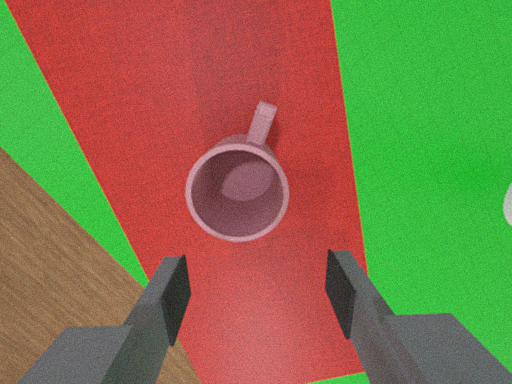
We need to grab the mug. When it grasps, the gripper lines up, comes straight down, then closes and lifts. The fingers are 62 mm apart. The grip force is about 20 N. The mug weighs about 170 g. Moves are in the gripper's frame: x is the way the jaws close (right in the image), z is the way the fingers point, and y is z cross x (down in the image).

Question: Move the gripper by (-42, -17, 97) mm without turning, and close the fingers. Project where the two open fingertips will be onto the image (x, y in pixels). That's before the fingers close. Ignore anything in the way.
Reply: (167, 182) and (241, 179)

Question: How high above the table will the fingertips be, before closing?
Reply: 38 mm

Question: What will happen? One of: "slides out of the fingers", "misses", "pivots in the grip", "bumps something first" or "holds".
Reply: holds

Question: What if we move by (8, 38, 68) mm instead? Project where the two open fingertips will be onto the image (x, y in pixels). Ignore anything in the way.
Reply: (227, 257) and (306, 254)

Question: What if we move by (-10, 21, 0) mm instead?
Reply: (173, 312) and (301, 307)

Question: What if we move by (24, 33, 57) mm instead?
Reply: (247, 258) and (332, 255)

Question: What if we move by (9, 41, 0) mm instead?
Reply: (217, 341) and (338, 336)
